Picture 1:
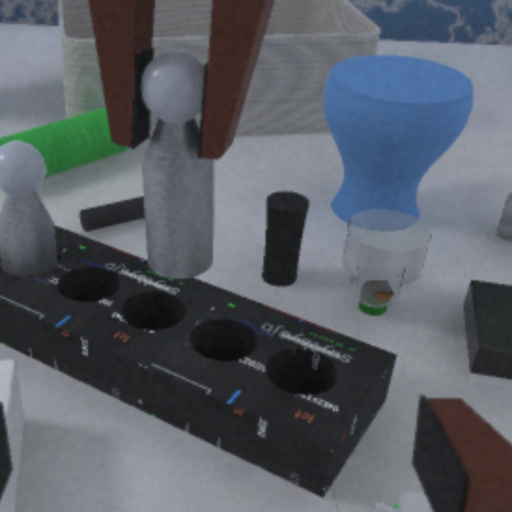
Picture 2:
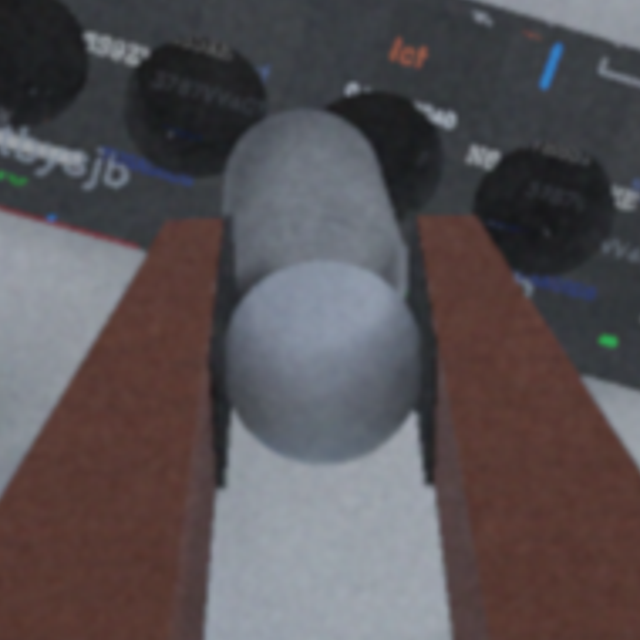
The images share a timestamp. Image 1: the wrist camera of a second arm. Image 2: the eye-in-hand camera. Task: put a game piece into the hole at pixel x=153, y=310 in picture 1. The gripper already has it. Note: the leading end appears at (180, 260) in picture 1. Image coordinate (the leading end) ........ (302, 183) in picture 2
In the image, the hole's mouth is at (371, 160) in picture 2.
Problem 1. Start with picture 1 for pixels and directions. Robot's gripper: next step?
Swing the game piece's rear end 2 deg to the right, pivoting on its leading end. Move the game piece 0.98 cm to the left and 0.90 cm further from the camera. Then push it straight in.
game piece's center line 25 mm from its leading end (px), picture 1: (178, 197)
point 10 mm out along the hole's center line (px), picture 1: (153, 288)
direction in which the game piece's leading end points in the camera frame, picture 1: [0.01, 0.77, 0.64]
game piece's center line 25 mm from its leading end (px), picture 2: (308, 239)
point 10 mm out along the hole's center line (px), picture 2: (375, 179)
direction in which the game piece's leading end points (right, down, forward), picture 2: [-0.03, -0.22, 0.97]
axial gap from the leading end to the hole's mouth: 2.83 cm
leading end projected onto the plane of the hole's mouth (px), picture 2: (301, 128)
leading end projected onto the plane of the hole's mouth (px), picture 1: (179, 324)
